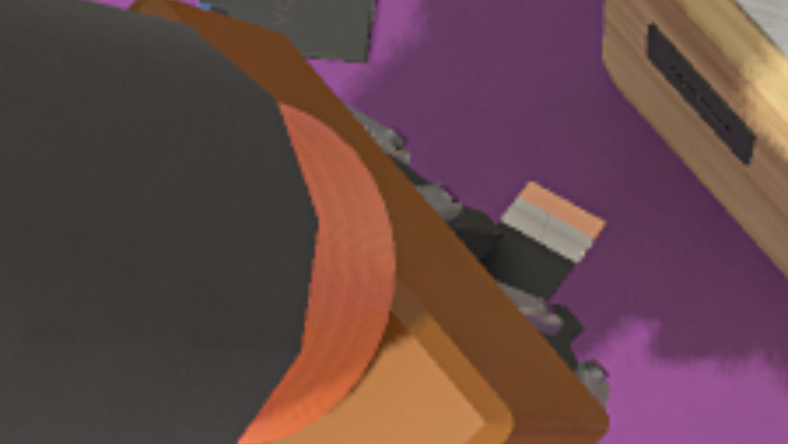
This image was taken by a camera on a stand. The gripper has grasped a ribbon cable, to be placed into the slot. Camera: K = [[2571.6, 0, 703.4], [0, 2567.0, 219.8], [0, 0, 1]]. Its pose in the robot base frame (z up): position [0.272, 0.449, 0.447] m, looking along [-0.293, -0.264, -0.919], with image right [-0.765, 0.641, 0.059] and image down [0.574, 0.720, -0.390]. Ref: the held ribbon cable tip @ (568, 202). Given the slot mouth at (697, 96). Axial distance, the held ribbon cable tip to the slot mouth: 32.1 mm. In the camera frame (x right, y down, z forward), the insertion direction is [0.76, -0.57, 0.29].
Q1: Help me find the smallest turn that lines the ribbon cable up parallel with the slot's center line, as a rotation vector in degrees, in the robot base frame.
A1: [0, -1, -16]
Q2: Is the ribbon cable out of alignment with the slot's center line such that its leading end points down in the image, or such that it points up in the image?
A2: Up
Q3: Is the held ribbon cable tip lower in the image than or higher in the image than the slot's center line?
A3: Lower
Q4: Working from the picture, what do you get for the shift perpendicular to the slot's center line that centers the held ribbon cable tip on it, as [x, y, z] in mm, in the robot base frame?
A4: [0.0, -0.1, 5.7]
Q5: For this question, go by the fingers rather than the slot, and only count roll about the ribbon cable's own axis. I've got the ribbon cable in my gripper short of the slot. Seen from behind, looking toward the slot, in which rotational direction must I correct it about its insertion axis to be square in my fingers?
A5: Clockwise
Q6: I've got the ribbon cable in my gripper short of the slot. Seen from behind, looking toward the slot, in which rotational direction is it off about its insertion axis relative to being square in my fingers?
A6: Counter-clockwise
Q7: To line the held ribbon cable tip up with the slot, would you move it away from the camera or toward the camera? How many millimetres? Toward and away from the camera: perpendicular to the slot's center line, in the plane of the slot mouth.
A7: 5.4 mm toward
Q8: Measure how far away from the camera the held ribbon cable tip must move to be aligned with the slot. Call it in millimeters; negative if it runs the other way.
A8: -5.4
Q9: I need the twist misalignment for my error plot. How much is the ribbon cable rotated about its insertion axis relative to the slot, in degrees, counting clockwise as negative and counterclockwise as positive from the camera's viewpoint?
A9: 11°
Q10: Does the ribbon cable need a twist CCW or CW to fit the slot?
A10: It needs an 11° twist CW.
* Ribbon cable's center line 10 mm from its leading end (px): (538, 242)
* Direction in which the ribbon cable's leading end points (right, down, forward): [0.56, -0.76, 0.34]
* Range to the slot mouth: 50.0 cm
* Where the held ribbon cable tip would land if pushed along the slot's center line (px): (696, 109)
